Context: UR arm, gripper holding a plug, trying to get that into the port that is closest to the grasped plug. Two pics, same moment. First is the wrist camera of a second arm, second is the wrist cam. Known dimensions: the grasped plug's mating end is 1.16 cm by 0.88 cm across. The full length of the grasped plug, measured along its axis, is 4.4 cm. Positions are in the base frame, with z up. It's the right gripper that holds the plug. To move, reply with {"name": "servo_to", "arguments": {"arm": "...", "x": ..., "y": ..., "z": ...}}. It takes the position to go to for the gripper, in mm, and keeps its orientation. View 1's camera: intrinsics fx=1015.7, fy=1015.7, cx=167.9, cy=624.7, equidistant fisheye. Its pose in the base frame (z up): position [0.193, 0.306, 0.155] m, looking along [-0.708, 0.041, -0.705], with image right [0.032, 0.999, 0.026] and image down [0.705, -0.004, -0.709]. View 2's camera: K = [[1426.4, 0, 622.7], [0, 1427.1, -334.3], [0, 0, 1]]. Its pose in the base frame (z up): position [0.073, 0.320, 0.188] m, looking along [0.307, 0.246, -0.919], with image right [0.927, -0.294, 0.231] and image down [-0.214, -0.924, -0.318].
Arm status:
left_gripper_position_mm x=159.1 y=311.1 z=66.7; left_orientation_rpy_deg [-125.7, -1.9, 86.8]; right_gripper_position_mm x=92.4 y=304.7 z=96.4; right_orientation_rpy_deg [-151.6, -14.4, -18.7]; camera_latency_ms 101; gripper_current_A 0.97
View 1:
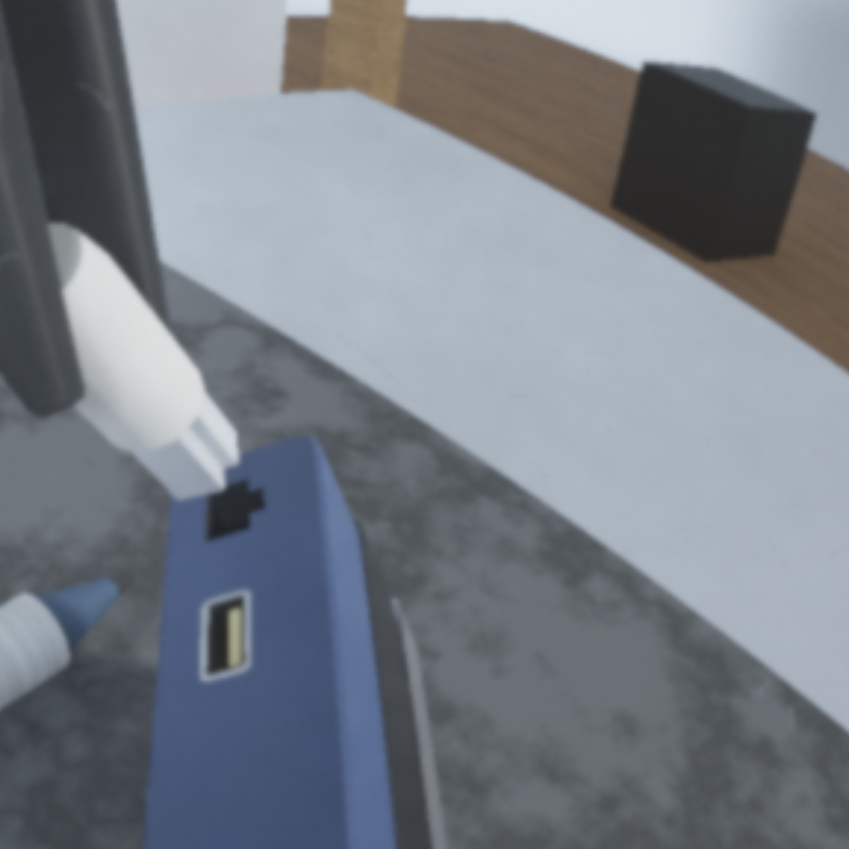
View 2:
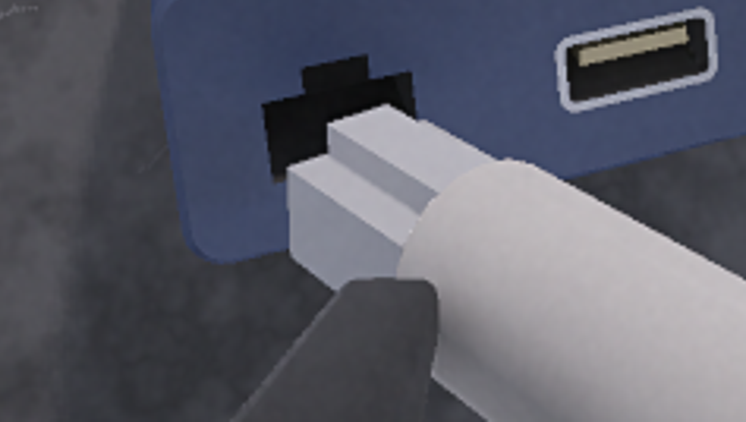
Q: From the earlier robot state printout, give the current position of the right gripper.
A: x=92.4 y=304.7 z=96.4

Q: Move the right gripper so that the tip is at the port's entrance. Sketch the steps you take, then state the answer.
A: Now at x=92.4 y=304.7 z=96.4
Move by x=0.4 y=4.3 z=-8.6
x: 92.4 + 0.4 = 92.8
y: 304.7 + 4.3 = 309.0
z: 96.4 - 8.6 = 87.8
Answer: {"name": "servo_to", "arguments": {"arm": "right", "x": 92.8, "y": 309.0, "z": 87.8}}

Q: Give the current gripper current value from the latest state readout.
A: 0.97 A
